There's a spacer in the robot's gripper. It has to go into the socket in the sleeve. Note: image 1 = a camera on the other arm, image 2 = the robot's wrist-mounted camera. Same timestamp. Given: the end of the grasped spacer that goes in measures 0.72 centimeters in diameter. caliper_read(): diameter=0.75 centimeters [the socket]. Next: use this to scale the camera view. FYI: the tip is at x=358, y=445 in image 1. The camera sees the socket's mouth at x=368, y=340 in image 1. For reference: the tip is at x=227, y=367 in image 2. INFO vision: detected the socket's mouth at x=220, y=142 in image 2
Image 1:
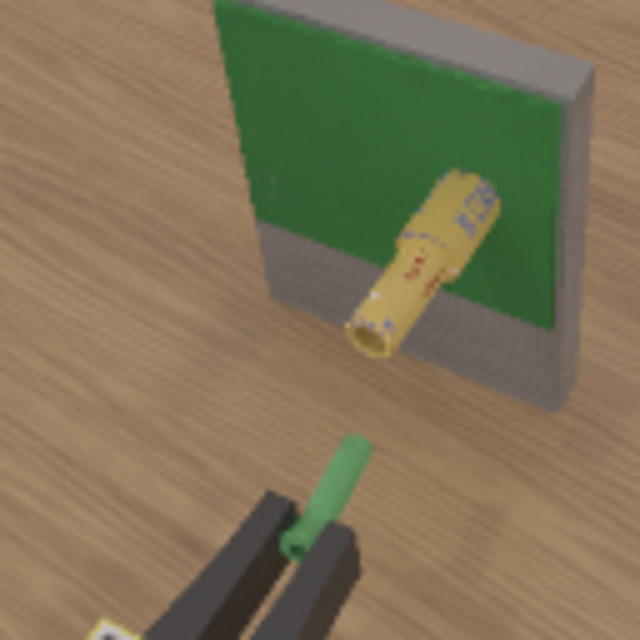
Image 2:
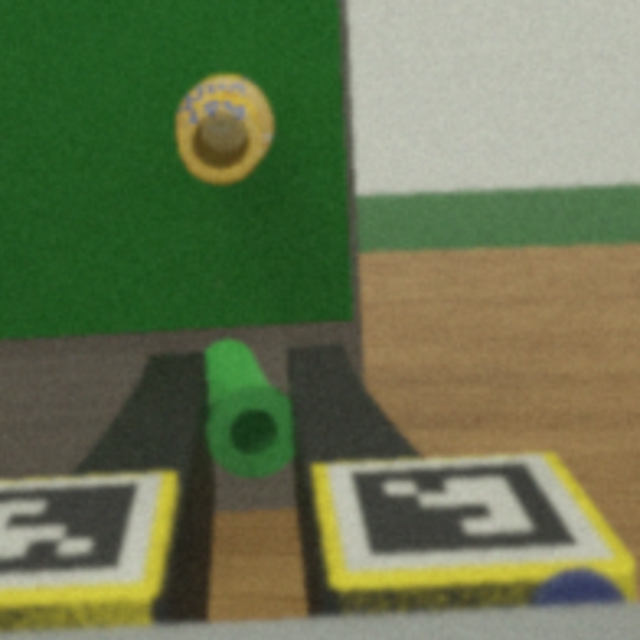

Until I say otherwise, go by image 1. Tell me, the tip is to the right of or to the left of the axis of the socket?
Right
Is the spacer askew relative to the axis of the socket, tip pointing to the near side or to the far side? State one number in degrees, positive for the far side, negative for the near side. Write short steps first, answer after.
If it were straight, the spacer would be seen about 64° from end-on
It's seen about 58° from end-on
Its tail end leans 64 - 58 = 6° to the near side, so its tip points to the far side
=> 6
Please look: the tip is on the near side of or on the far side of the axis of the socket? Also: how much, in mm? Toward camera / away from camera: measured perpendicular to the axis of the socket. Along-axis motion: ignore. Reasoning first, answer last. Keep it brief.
Tip at x=358, y=445, socket at x=368, y=340
Gap along the axis ≈ 7.4 mm
Pushed straight in, it lands at x=375, y=419
Its miss has a component of 61.2 px to the far side
Scale that way ≈ 2.29 px/mm
Offset = 61.2 / 2.29 = 26.7 mm
=> Far side, 26.7 mm
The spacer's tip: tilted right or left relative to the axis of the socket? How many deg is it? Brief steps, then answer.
Tip at x=358, y=445
20 mm back along its center line: x=319, y=518
If it were straight, that would be at x=310, y=517
The difference has a component of 7.7 px right
At about 4.86 px/mm, that's 7.7 / 4.86 = 1.6 mm
Its tail end leans asin(1.6 / 20) = 5° that way, so its tip points left
=> Left, 5 degrees
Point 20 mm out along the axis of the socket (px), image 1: x=317, y=413
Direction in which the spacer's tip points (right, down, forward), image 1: [0.39, -0.62, 0.68]
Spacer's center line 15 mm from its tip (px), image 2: x=239, y=397
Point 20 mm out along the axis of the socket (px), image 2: x=216, y=159
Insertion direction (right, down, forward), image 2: [0.02, -0.14, 0.99]
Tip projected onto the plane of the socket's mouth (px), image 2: x=228, y=351
